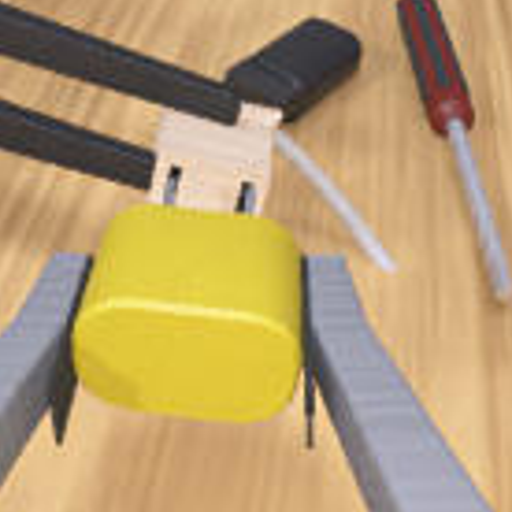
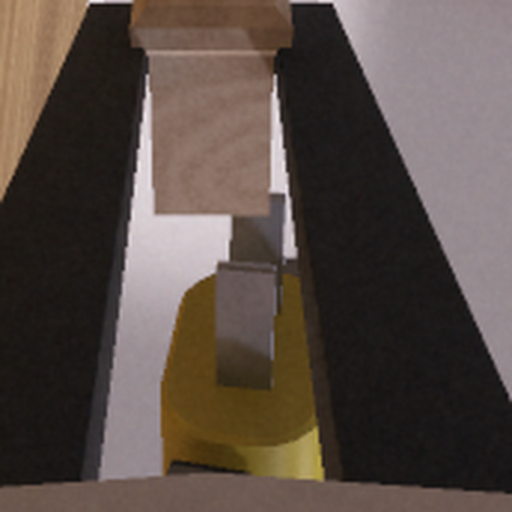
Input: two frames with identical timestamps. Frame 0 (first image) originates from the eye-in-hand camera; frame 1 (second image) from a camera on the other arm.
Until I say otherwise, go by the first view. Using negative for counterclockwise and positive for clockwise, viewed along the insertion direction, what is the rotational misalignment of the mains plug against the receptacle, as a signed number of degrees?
-7.7°
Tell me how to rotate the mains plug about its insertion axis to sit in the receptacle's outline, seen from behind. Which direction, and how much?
Clockwise, 7.7 degrees
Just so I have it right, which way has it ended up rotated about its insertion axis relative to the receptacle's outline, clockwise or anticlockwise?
Anticlockwise
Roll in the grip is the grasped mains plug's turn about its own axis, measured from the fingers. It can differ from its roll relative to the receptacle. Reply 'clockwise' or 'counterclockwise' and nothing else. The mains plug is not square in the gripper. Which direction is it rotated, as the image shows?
clockwise
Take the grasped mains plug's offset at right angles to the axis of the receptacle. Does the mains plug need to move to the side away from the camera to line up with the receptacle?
Yes
